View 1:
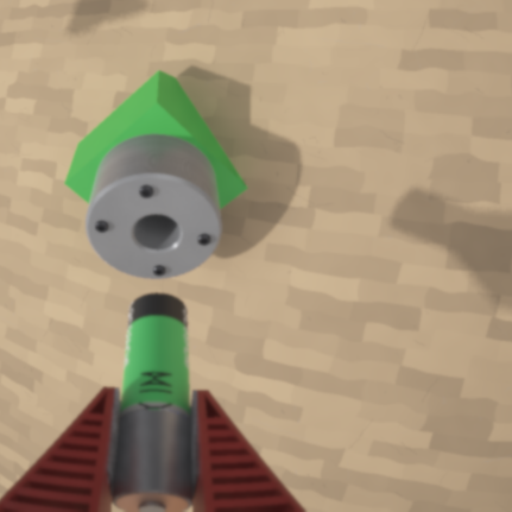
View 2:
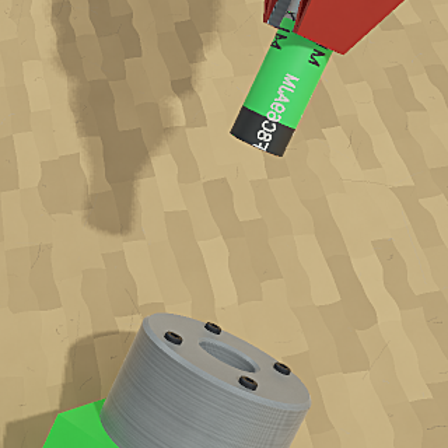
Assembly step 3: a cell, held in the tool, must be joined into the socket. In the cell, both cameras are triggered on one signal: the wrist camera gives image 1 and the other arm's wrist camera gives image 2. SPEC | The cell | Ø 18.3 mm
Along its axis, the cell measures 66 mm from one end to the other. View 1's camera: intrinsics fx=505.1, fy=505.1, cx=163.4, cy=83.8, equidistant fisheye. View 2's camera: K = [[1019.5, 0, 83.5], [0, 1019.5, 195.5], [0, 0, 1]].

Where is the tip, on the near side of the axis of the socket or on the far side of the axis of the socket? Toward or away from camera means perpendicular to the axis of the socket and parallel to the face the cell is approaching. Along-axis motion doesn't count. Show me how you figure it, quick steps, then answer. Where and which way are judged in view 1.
View 1: tip at (158, 311), socket at (156, 234)
View 2: tip at (255, 145), socket at (228, 354)
Let g be the gap along the axis, d the offset away from view 1's camera, and s the offset to the right in view 1
s ≈ 1.6 mm
In view 1 it looks 24.8 mm out along the axis: 0.63 g + 0.77 d = 24.8
In view 2 it looks 62.8 mm out along the axis: 0.97 g + 0.13 d + 0.22 s = 62.8
Solving: g = 67.5 mm, d = -23.0 mm
Answer: Near side

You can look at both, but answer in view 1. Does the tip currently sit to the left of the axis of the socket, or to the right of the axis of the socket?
Right

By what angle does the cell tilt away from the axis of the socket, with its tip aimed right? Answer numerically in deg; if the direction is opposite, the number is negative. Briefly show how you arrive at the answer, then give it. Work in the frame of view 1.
Tip at (158, 311)
50 mm back along its center line: (153, 452)
If it were straight, that would be at (153, 452)
The difference has a component of 0.5 px right
At about 4.1 px/mm, that's 0.5 / 4.1 = 0.1 mm
Its rear end leans asin(0.1 / 50) = 0° that way
Answer: 0

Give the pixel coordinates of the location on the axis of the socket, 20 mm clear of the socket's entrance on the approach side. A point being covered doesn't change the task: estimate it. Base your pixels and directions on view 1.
(155, 264)

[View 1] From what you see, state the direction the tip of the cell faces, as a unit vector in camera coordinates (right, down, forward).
[0.01, -0.38, 0.93]

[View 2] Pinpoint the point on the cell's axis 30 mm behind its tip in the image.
(296, 58)

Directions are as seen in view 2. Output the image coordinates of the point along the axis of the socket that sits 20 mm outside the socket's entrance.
(254, 302)

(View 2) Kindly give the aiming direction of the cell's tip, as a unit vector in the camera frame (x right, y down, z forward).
[-0.40, 0.90, 0.18]

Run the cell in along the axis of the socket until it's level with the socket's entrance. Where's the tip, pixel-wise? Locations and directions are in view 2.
(166, 332)

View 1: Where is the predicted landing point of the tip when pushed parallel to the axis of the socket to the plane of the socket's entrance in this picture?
(162, 191)

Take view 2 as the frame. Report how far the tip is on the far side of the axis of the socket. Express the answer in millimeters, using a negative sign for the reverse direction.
-9.4

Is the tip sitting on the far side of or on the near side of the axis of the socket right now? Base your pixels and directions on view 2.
Near side
